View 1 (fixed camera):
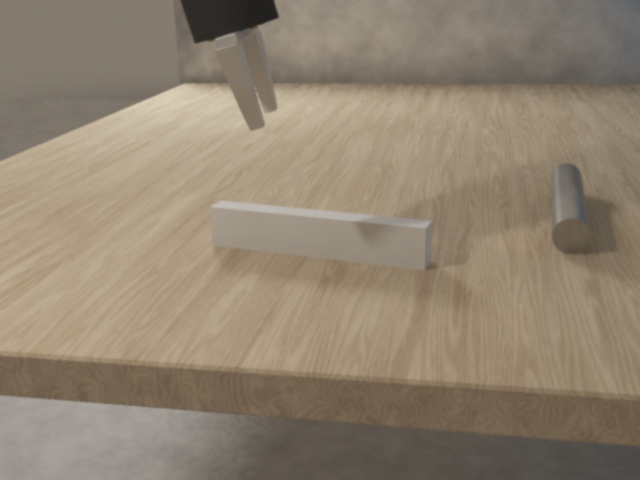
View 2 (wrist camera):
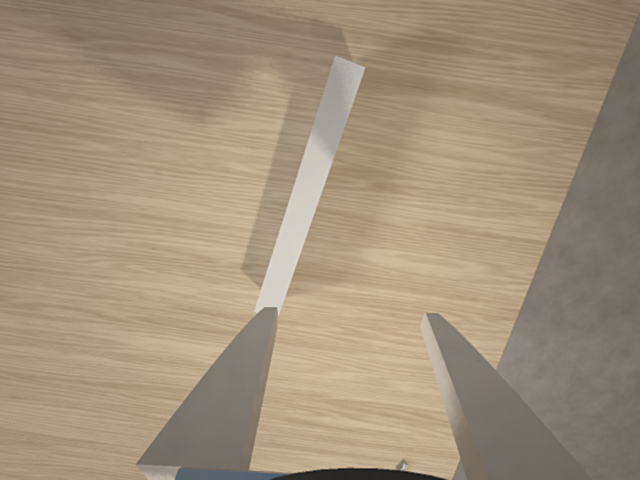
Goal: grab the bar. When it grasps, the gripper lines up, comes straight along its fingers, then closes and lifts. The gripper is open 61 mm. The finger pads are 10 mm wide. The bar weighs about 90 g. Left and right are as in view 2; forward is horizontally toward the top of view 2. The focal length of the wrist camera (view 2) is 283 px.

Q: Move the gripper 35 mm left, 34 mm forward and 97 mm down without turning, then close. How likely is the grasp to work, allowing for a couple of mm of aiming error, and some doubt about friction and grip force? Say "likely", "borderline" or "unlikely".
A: likely

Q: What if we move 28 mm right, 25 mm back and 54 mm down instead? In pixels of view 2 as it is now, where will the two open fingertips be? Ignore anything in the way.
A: (338, 302) and (436, 305)

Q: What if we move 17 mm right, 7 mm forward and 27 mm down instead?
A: (320, 273) and (441, 277)

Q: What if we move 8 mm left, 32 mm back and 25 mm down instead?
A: (273, 339) and (386, 344)

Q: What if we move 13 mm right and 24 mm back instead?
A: (309, 360) and (446, 366)

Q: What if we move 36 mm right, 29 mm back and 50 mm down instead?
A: (352, 310) and (452, 314)

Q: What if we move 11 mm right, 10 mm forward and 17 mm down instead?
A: (305, 276) and (436, 280)

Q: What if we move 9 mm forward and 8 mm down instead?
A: (280, 285) and (419, 290)
